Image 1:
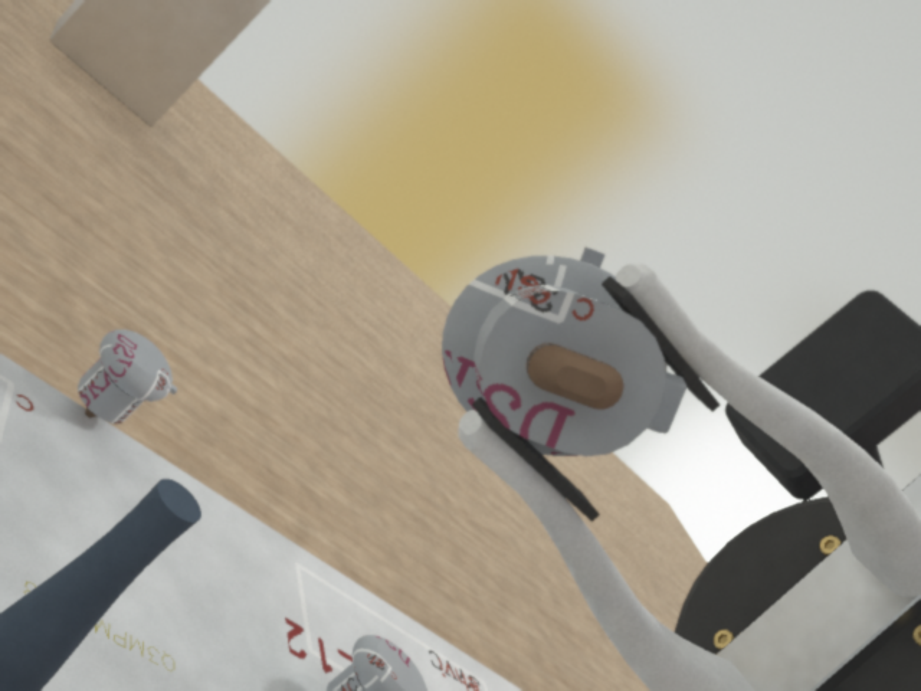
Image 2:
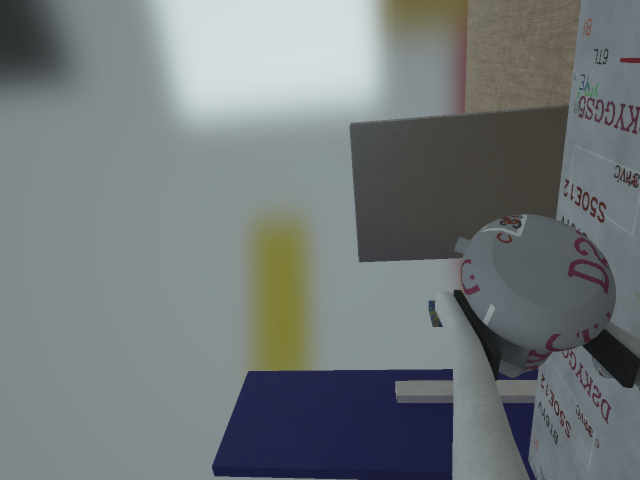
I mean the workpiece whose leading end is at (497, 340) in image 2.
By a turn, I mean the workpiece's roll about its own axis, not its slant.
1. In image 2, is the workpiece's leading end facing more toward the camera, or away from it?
Away
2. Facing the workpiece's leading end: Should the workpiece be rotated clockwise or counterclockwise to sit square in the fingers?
Clockwise
